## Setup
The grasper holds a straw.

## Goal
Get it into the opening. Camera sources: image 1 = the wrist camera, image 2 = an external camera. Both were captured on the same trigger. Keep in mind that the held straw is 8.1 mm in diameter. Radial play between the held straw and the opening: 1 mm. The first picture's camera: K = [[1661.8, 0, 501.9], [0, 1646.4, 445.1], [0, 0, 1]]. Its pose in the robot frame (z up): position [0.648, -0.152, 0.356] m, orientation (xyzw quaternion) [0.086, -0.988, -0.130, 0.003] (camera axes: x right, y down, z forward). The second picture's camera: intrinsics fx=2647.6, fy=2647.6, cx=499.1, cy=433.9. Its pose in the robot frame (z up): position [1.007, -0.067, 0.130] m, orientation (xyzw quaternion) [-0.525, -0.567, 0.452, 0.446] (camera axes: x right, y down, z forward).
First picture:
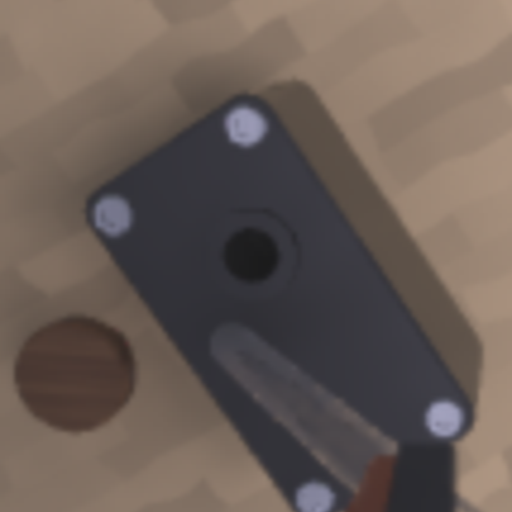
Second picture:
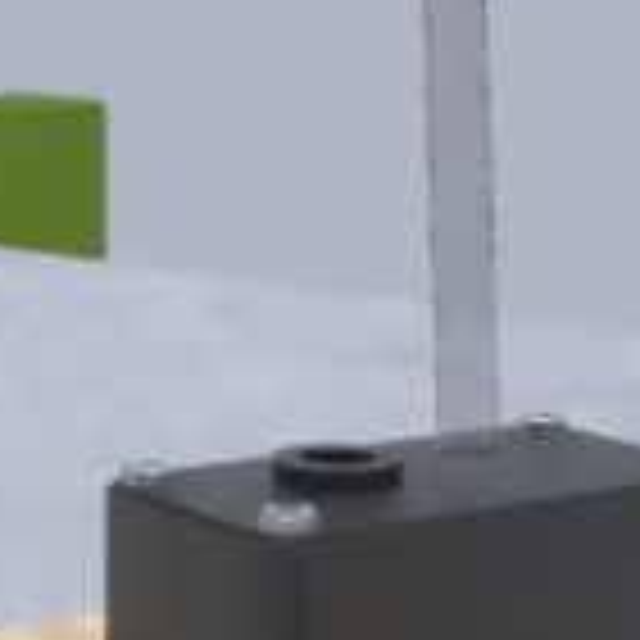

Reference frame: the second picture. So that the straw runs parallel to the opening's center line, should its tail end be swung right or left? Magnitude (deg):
right, 3 degrees
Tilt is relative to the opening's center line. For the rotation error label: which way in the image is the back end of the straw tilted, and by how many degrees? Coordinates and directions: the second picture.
Left, 3°
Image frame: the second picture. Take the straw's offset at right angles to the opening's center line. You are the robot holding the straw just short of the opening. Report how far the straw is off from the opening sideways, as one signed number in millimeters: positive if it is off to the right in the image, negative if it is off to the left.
+16.2 mm
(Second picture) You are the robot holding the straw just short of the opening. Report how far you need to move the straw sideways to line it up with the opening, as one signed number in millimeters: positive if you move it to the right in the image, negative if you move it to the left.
-16.2 mm
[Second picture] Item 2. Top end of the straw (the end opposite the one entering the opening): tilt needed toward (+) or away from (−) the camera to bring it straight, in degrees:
20°
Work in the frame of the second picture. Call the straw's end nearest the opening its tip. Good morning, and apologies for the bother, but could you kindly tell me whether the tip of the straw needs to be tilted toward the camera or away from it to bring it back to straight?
Away
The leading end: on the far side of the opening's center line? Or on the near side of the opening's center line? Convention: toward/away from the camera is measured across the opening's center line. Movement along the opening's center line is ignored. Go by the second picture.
near side
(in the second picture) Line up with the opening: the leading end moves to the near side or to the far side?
far side
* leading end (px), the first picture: (231, 344)
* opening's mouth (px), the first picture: (251, 255)
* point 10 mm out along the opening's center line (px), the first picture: (241, 264)
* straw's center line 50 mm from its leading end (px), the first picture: (293, 398)
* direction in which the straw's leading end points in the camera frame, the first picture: [-0.34, -0.22, 0.92]
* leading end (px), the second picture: (469, 451)
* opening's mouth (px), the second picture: (337, 456)
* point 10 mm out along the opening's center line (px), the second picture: (338, 376)
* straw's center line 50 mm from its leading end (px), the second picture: (456, 57)
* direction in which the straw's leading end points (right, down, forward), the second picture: [0.04, 0.99, -0.16]
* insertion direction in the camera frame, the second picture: [-0.03, 0.98, 0.19]
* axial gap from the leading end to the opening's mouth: 1.6 mm
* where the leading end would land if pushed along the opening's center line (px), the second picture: (469, 463)
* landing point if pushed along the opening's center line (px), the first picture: (233, 343)
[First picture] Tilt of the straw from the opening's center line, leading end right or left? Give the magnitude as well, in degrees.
left, 21 degrees
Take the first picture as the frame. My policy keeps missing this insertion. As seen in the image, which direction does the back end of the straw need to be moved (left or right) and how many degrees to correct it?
Left, 21 degrees
